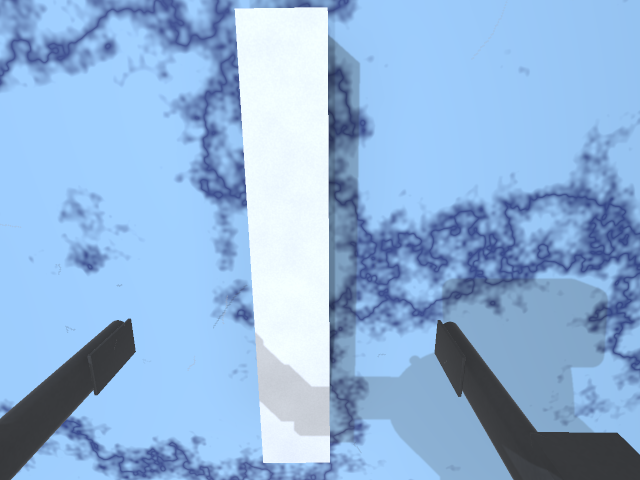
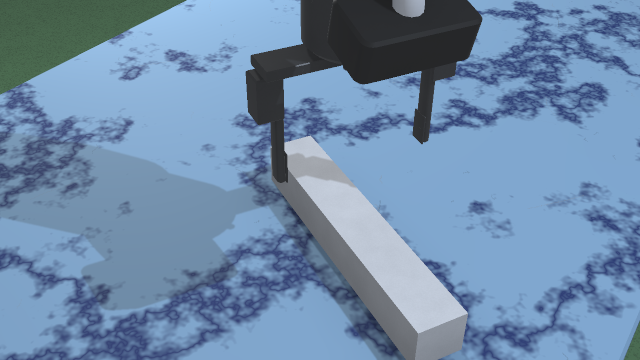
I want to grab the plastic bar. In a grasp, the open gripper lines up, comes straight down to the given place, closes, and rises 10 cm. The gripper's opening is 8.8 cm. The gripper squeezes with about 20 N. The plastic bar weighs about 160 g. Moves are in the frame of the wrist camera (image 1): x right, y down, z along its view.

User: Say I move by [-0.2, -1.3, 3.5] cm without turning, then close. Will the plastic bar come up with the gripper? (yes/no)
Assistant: no

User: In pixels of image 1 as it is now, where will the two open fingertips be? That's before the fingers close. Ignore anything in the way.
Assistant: [175, 277] and [402, 278]

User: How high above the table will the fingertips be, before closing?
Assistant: 3.7 cm

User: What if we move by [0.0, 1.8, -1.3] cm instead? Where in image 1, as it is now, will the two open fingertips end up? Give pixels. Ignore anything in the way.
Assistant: [107, 421] and [452, 422]

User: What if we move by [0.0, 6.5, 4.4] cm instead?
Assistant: [188, 463] and [401, 464]
